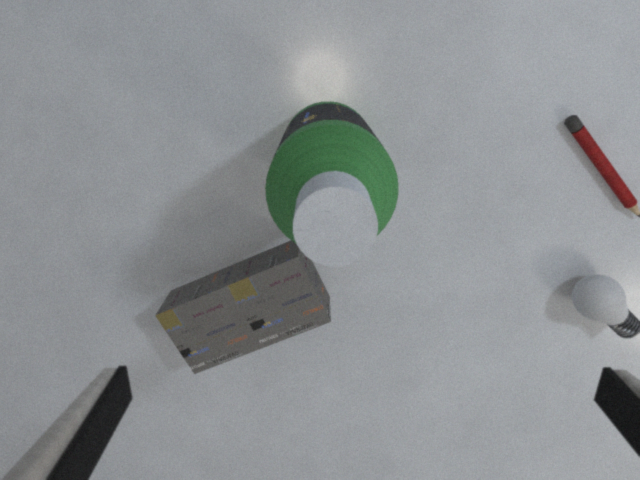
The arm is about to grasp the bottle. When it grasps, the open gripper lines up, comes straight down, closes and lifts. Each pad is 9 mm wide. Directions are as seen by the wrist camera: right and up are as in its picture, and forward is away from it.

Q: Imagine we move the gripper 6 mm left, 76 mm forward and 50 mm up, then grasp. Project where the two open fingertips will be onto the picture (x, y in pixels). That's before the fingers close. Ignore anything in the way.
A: (198, 188) and (459, 189)

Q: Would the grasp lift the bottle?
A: Yes.
